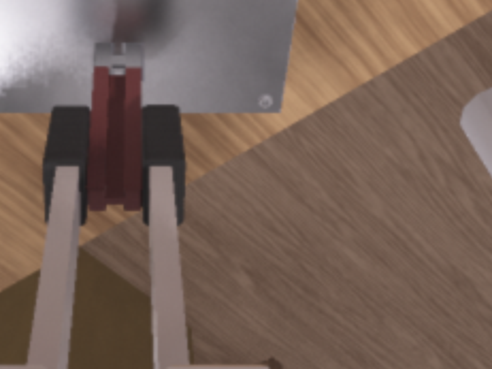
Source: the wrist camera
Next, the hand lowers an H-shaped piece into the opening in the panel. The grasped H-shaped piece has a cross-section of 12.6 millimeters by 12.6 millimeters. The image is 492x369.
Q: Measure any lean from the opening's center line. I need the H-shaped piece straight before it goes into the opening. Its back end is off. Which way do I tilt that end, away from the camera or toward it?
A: Toward the camera.
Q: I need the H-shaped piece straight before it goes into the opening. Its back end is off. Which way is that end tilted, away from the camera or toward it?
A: Away from the camera.
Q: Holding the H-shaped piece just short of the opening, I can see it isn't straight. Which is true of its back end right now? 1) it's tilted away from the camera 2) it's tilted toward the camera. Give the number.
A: 1
